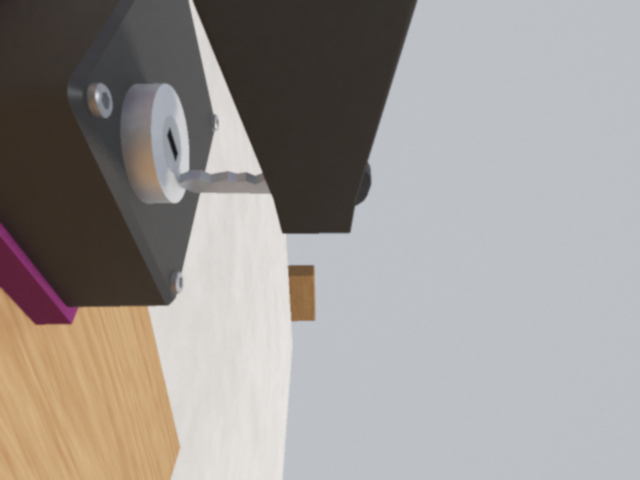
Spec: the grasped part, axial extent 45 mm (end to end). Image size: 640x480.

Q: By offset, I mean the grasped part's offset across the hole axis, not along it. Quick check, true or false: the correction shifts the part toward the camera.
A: True
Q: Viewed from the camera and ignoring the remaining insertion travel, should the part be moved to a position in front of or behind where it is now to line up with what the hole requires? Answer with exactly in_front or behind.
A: in_front
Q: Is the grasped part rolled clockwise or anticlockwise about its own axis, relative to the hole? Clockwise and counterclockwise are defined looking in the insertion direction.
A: anticlockwise
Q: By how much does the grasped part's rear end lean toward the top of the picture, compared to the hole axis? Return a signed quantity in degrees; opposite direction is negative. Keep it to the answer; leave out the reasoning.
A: -2
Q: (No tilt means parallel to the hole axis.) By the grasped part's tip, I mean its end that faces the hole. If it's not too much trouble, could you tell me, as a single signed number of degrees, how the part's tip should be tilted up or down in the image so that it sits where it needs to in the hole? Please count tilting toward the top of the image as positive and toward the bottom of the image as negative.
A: -2°
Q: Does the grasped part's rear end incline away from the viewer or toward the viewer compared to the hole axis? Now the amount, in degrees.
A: 5 degrees away
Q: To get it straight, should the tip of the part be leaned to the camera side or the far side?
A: Lean it 5° to the far side.
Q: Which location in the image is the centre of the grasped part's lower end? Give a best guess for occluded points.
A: (180, 181)
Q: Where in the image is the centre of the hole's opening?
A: (172, 144)
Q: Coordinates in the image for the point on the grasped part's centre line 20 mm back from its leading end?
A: (265, 182)
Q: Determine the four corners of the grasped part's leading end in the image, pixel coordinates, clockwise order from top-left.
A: (180, 174), (181, 178), (180, 187), (179, 183)
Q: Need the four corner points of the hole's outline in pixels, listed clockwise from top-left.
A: (169, 126), (177, 153), (175, 162), (166, 135)
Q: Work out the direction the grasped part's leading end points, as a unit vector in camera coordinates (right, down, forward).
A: [-1.00, -0.01, -0.08]
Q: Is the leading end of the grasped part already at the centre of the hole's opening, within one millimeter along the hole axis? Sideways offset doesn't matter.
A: yes
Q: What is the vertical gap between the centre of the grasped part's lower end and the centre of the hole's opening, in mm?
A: 0.3
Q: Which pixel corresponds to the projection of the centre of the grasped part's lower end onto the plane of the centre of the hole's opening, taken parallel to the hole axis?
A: (179, 181)
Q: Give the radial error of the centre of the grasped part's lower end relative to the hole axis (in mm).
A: 8.9
